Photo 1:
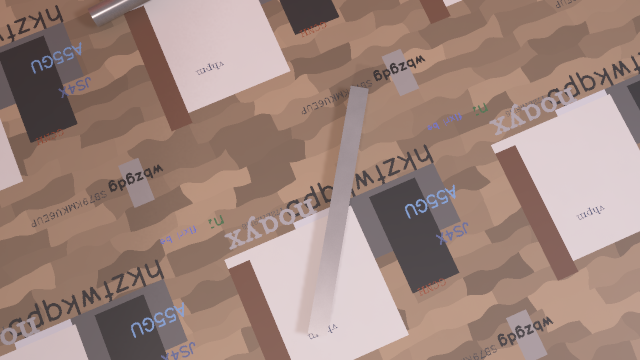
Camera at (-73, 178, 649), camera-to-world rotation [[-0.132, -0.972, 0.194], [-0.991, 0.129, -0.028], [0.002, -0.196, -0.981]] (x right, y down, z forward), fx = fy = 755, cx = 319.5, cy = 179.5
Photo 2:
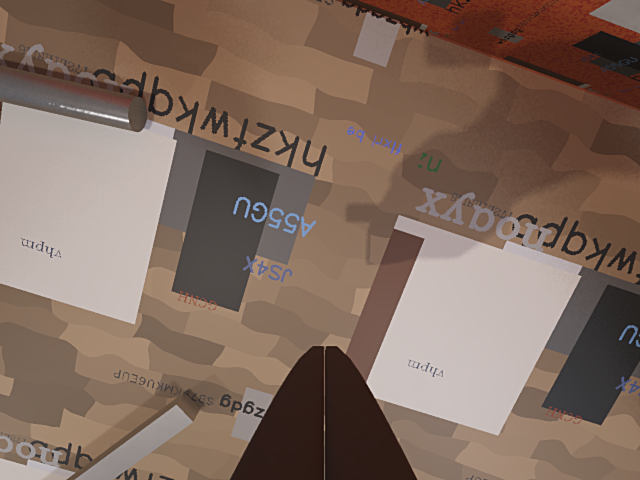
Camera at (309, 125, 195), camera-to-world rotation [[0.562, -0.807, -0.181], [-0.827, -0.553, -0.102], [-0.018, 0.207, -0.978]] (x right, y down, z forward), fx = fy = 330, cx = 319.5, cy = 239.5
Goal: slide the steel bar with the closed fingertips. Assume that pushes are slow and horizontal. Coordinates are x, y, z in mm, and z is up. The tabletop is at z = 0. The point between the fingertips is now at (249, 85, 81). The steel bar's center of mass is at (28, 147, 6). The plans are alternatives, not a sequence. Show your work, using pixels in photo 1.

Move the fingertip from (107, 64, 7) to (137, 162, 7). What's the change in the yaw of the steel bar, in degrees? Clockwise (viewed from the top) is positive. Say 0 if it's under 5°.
Center of mass: (339, 207)
Path: (418, 108) to (305, 89)
Looking along the push, its line passes 100 mm right of the center of mass.
Pushing on the right turns it counterclockwise.
Answer: -25

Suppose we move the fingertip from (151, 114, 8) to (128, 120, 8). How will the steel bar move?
Center of mass: (339, 207)
Path: (356, 67) to (353, 93)
The line of the push goes through the center of mass.
That leaves almost no lever to turn it.
Answer: It slides along with almost no turn.

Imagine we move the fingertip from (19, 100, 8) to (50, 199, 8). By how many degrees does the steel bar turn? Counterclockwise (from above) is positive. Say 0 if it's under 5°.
Center of mass: (339, 207)
Path: (393, 210) to (275, 190)
Looking along the push, its line passes 6 mm right of the center of mass.
Pushing on the right turns it counterclockwise.
Answer: 33

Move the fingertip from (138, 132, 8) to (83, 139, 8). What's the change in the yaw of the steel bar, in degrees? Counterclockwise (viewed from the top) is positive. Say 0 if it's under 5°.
Center of mass: (339, 207)
Path: (338, 84) to (338, 144)
The line of the push goes through the center of mass.
That leaves almost no lever to turn it.
Answer: 0
